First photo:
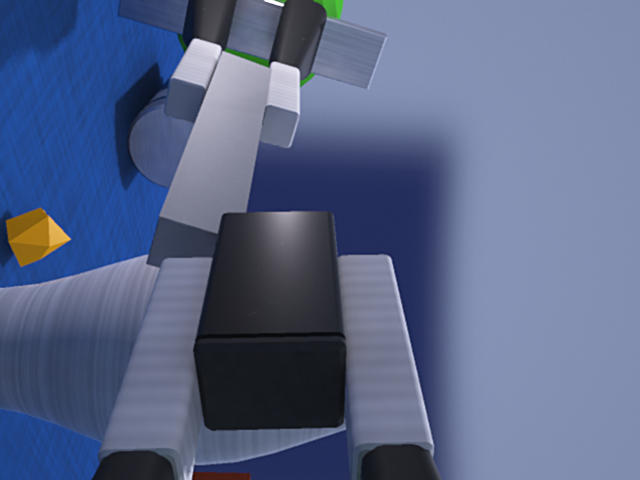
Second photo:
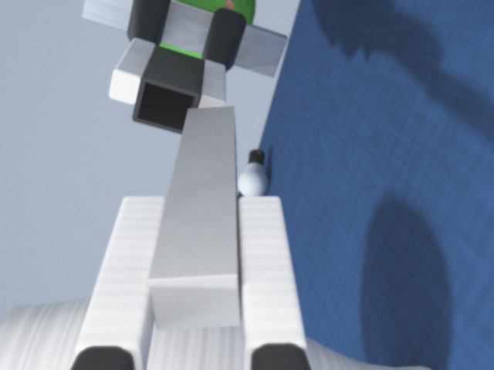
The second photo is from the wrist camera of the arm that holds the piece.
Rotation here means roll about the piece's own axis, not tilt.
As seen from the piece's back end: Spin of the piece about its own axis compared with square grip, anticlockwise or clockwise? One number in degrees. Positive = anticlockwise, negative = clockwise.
3.9
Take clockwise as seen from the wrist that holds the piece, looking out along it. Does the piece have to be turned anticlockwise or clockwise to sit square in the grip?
Clockwise
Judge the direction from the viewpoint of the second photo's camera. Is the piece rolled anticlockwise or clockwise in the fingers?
Anticlockwise
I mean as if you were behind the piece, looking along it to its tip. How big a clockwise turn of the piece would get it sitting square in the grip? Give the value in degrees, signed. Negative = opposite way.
3.9
